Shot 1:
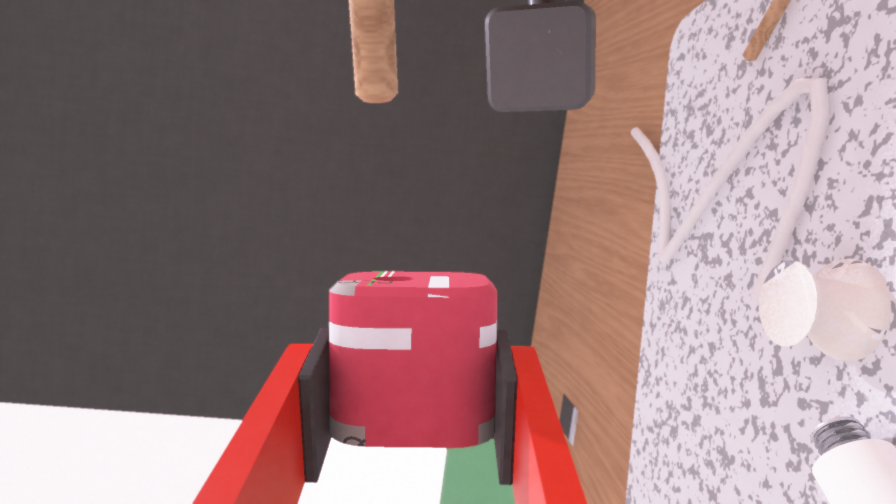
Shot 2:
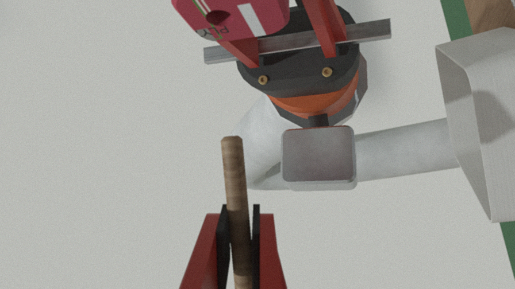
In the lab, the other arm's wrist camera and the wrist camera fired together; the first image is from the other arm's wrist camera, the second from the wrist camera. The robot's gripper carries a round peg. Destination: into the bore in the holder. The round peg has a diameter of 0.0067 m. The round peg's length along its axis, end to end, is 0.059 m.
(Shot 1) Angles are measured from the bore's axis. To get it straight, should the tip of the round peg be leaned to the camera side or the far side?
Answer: Lean it 20.9° to the camera side.
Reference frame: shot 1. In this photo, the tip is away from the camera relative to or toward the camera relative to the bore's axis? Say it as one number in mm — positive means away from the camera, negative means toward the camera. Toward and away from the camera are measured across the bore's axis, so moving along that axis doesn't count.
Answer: -14.9
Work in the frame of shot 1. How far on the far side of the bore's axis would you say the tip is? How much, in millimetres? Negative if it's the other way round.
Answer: -14.9
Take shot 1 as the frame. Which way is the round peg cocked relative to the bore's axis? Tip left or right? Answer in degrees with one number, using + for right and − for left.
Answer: 3.1
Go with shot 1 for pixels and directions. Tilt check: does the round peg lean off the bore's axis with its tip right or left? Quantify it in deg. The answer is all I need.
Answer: right, 3.1°
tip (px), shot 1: [377, 100]
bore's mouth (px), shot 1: [394, 278]
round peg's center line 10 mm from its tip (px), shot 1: [373, 34]
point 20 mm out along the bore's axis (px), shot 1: [394, 171]
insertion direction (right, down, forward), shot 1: [-0.01, 1.00, 0.07]
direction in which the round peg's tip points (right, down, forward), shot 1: [0.01, 0.90, 0.43]
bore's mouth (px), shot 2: [219, 18]
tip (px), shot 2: [231, 136]
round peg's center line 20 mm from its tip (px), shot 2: [237, 200]
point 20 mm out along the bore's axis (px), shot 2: [217, 83]
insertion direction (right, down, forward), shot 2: [0.00, -0.97, 0.25]
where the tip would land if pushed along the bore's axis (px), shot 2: [233, 45]
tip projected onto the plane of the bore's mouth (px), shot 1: [376, 289]
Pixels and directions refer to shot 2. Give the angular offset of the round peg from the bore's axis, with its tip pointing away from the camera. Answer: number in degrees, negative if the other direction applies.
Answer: -20.0
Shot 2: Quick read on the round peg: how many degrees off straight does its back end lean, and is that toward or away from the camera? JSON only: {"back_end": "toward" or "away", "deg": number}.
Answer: {"back_end": "away", "deg": 20.0}
